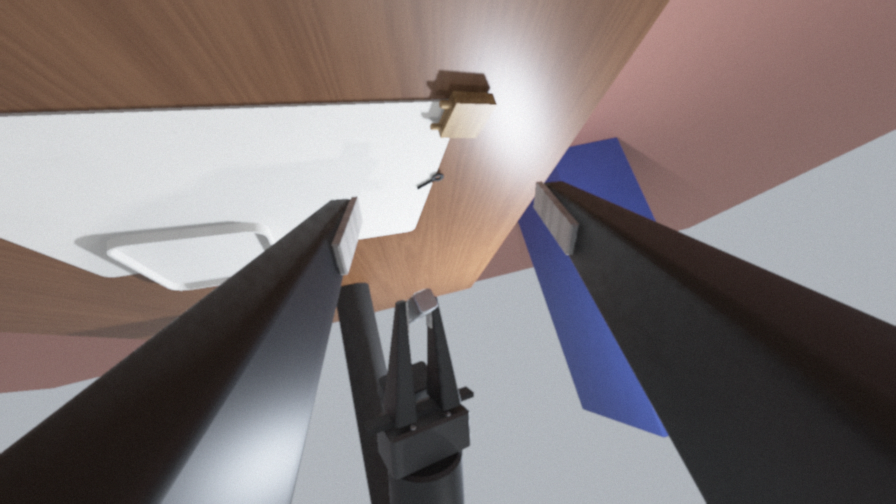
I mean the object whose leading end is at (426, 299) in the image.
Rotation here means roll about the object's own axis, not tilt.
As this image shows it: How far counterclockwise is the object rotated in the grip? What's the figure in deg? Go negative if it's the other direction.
12
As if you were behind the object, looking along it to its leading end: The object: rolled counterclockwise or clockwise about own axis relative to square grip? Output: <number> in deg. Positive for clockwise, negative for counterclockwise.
12
